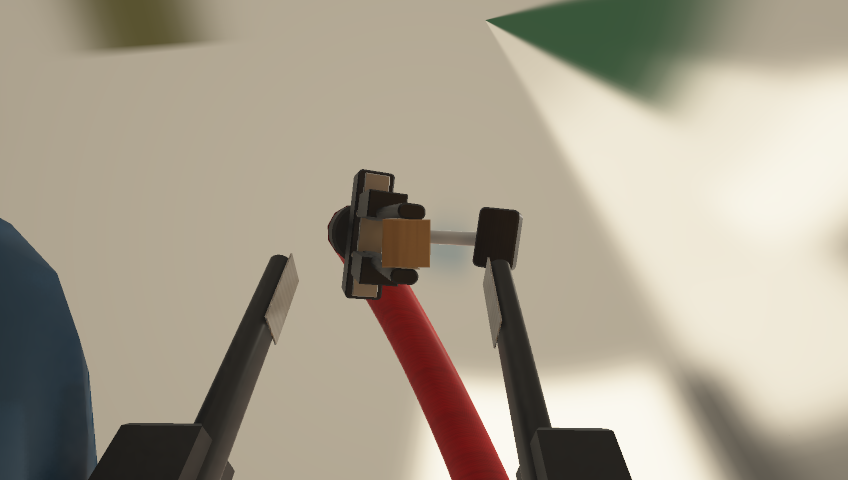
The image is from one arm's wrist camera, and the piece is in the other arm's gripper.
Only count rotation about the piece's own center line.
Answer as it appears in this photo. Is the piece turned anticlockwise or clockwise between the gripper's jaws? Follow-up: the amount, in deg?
Anticlockwise, 6°
